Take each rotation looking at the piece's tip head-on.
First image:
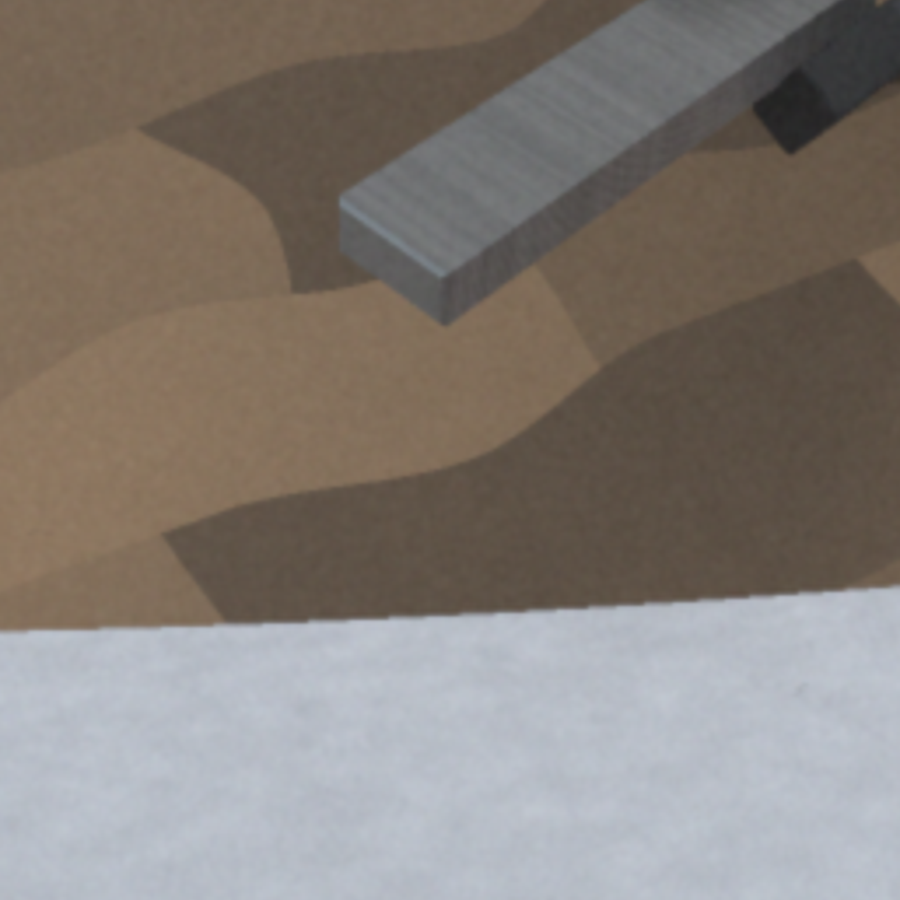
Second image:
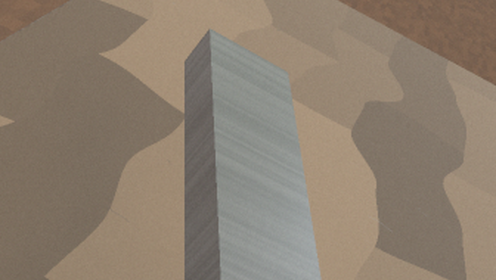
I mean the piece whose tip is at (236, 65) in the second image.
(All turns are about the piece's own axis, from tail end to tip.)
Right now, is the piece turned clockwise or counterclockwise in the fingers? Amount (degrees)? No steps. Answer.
Counterclockwise, 31 degrees
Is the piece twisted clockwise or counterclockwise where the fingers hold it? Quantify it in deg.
Counterclockwise, 31 degrees
